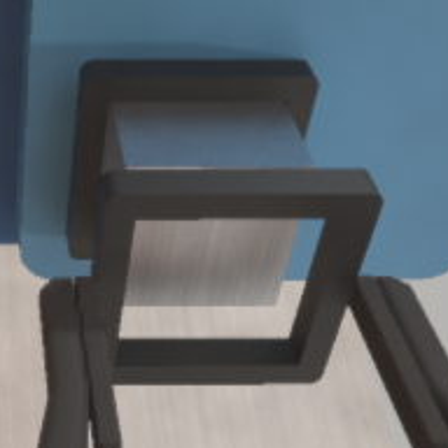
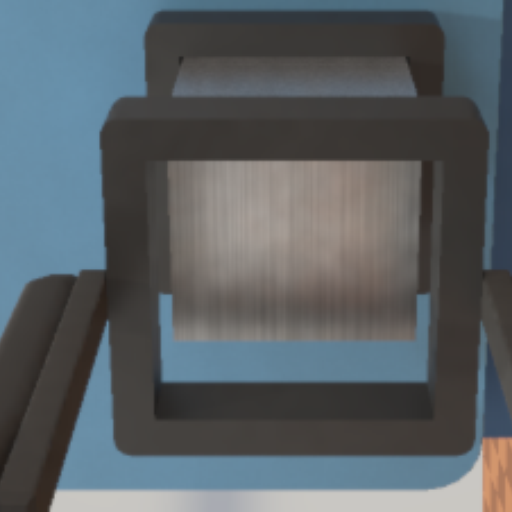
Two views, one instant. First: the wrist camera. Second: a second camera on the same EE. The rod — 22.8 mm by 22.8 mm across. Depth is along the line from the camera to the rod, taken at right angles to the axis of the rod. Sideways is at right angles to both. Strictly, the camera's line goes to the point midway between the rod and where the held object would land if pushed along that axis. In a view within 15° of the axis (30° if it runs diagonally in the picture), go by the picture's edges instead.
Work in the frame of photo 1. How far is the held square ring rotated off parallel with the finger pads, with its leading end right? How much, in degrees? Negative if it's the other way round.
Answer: 0

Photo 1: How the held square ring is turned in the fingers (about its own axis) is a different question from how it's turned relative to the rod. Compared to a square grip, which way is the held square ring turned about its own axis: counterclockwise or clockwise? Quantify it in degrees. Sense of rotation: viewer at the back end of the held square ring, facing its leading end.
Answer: 0 degrees

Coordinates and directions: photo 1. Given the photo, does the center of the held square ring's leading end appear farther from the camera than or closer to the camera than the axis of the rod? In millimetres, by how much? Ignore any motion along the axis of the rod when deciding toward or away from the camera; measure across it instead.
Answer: 0.0 mm

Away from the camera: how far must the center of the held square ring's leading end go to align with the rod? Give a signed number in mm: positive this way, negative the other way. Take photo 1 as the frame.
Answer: 0.0

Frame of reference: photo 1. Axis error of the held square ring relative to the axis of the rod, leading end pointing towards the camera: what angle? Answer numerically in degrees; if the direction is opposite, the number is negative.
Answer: 0
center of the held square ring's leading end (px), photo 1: x=214, y=269
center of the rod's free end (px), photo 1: x=205, y=240
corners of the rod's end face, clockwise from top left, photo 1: x=126, y=167, x=315, y=166, x=275, y=306, x=107, y=306
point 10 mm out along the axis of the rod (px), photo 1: x=221, y=292
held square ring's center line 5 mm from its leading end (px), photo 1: x=222, y=296
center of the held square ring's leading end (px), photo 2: x=294, y=262
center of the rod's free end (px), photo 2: x=294, y=230
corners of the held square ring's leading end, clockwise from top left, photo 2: x=109, y=94, x=479, y=94, x=465, y=416, x=123, y=416
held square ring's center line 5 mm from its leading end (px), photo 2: x=294, y=292
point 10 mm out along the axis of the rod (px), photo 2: x=294, y=287
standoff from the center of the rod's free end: 5.8 mm
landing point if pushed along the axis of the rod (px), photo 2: x=294, y=230
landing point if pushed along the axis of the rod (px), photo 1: x=205, y=240
